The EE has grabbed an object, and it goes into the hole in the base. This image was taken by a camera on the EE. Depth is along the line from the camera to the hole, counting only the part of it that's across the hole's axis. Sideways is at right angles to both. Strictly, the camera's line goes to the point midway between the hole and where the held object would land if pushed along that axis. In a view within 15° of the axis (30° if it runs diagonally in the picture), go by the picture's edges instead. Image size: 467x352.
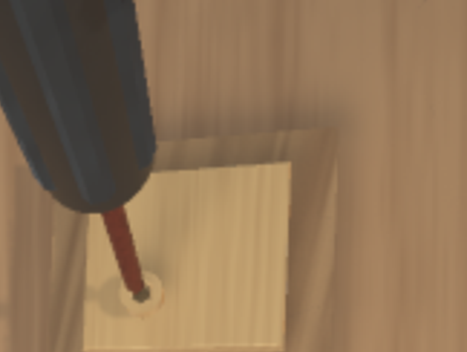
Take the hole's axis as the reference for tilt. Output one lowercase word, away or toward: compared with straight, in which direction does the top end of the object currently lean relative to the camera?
toward
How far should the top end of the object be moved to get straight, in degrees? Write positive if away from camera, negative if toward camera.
+2°
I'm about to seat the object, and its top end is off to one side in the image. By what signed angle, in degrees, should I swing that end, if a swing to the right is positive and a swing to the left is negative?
-3°
